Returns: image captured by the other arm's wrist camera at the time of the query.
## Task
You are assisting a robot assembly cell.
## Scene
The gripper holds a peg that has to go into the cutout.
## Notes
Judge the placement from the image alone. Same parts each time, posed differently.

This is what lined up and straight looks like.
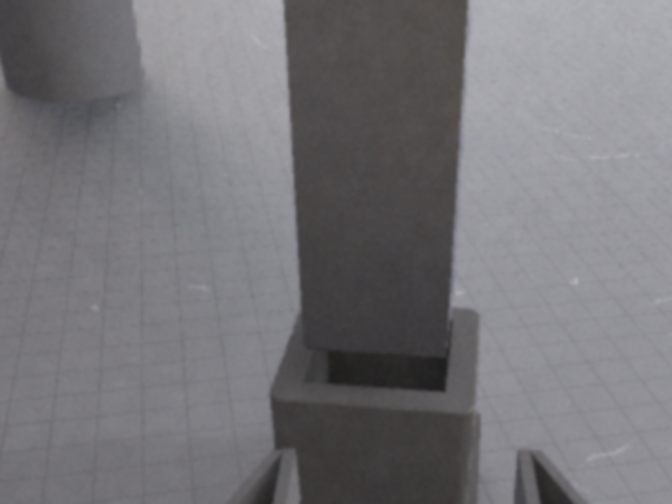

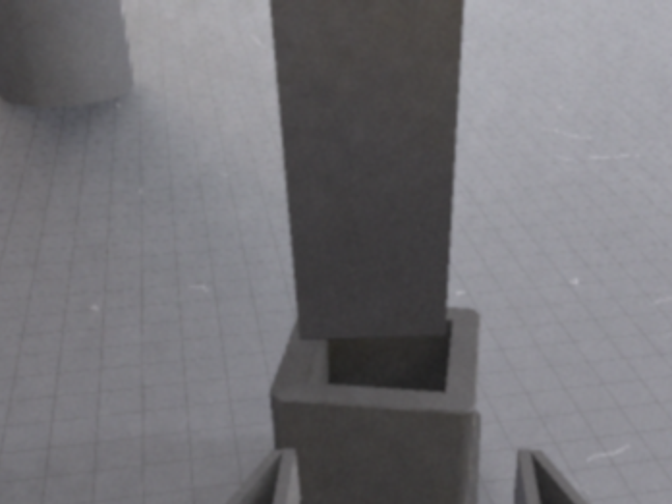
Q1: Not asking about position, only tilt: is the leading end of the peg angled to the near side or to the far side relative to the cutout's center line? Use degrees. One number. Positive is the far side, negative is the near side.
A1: 6
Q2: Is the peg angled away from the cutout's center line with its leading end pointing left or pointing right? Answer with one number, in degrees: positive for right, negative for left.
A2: 1
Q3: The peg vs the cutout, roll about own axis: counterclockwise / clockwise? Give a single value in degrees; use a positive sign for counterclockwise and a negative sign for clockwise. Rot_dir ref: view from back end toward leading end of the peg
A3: 9
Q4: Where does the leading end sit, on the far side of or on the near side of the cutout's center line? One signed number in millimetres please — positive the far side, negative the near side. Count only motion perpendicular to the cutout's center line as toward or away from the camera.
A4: 0
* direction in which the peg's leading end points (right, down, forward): [-0.01, 0.70, 0.71]
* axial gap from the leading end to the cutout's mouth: 11 mm

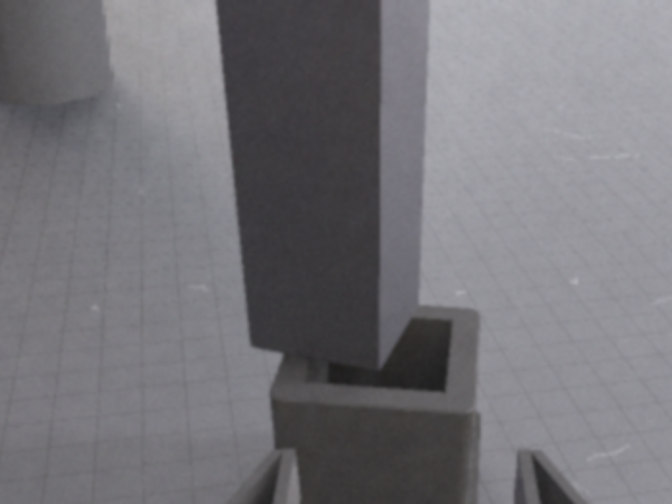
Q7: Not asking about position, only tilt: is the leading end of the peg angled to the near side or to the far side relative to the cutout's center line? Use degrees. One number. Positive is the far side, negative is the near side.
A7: 0
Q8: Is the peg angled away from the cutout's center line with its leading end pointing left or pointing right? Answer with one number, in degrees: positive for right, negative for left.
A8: 0
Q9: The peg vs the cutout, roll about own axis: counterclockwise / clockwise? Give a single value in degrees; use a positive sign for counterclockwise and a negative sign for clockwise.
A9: -12
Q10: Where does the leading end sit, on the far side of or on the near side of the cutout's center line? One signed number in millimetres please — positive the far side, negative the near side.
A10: 5
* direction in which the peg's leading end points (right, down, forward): [-0.02, 0.77, 0.63]
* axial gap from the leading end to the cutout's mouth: 2 mm

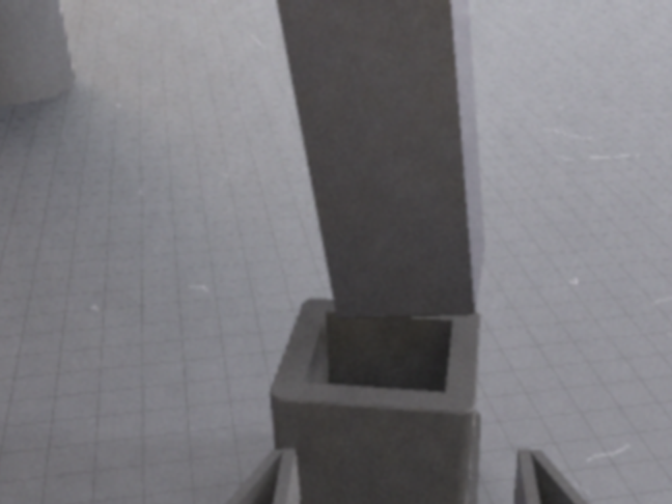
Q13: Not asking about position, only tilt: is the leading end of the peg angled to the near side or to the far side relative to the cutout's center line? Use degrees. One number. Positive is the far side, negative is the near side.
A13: 0
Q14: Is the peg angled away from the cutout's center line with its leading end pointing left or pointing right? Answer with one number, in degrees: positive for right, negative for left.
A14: 8
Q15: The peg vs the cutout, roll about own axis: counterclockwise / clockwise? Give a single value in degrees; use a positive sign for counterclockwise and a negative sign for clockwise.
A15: -3
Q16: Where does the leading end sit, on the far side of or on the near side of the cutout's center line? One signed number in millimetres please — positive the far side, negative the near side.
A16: 7
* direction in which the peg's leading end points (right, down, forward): [0.12, 0.77, 0.63]
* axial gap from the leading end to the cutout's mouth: 10 mm

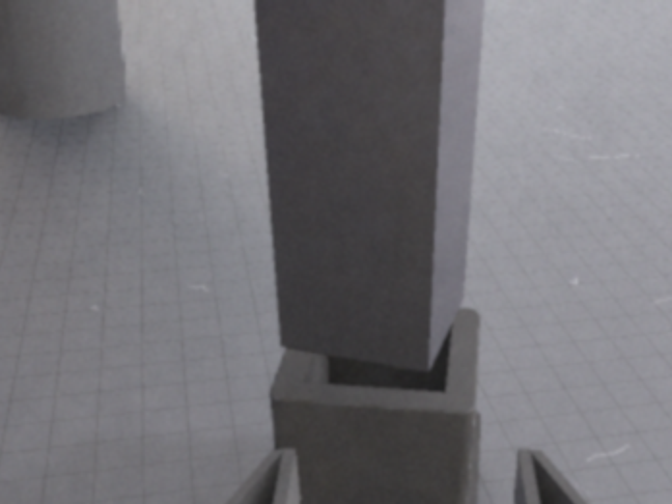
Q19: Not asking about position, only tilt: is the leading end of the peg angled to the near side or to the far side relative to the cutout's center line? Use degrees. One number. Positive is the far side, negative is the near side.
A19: 0
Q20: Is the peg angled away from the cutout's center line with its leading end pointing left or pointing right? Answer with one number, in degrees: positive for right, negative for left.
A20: 0
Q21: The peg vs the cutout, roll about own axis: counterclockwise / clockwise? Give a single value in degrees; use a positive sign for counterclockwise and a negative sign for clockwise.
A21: -10
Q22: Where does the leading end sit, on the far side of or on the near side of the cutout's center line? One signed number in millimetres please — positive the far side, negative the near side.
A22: -11
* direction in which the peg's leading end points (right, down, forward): [-0.02, 0.77, 0.63]
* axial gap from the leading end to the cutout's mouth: 12 mm

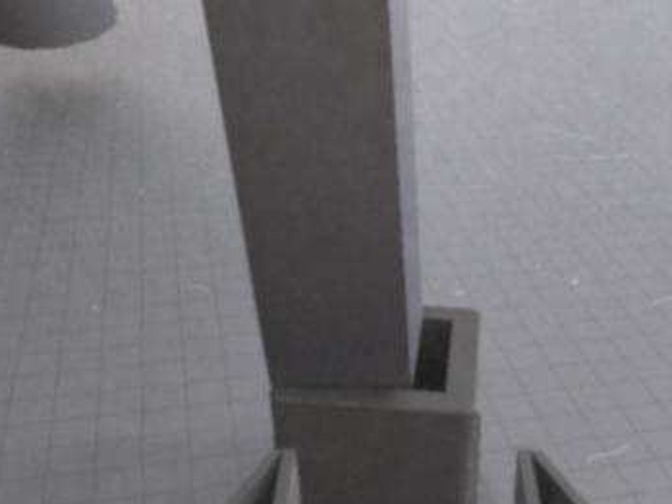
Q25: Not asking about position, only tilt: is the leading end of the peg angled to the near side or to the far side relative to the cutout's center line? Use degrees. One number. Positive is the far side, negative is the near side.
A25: 0
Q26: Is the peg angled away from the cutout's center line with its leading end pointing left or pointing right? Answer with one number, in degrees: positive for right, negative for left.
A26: 4
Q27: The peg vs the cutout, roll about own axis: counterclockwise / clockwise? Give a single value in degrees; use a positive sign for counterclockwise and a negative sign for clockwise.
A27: 0
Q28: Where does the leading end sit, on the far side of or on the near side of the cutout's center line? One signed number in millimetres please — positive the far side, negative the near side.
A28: -3
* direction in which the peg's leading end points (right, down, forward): [0.05, 0.78, 0.63]
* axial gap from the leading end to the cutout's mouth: 1 mm

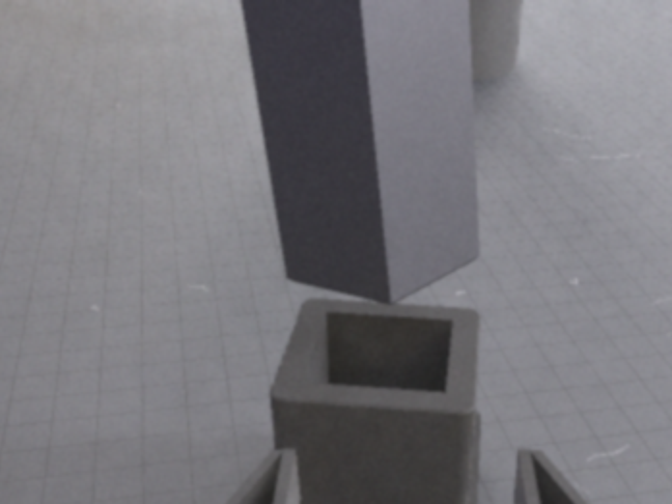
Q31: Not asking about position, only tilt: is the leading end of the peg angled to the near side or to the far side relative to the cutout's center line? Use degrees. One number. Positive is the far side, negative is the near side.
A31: -7
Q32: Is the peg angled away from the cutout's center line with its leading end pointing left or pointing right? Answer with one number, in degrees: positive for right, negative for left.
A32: 6
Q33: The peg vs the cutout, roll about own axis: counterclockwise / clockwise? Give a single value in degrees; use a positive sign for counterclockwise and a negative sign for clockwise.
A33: -34
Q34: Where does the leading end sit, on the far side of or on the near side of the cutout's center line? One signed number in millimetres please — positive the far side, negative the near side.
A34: 3
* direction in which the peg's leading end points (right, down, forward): [0.09, 0.84, 0.53]
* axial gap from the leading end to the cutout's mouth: 15 mm

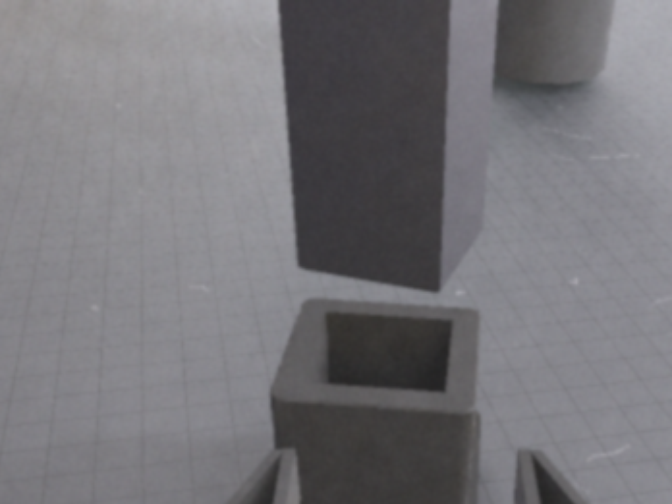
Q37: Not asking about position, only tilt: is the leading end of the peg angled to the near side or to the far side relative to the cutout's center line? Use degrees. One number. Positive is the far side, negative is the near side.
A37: 0
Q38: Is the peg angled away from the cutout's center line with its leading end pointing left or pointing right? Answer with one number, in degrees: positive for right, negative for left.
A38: 1
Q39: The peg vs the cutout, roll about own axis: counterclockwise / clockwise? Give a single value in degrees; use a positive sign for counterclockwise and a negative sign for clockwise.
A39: -14
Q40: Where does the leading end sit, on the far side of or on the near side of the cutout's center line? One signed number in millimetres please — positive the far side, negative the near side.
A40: -1
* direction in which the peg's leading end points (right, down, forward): [-0.01, 0.78, 0.63]
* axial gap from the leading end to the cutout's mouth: 21 mm
